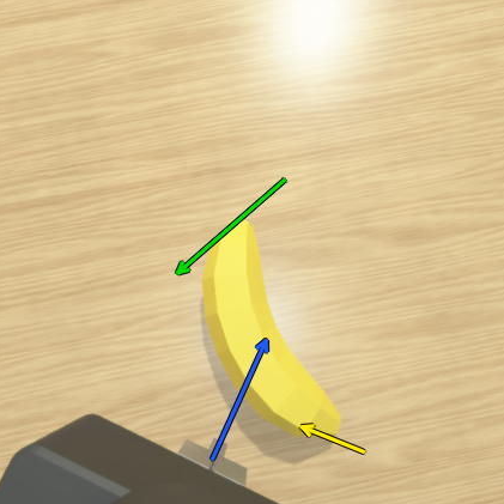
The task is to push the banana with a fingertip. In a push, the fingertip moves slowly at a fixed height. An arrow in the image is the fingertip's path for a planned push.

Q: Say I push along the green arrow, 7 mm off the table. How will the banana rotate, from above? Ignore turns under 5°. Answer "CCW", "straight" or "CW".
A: CCW
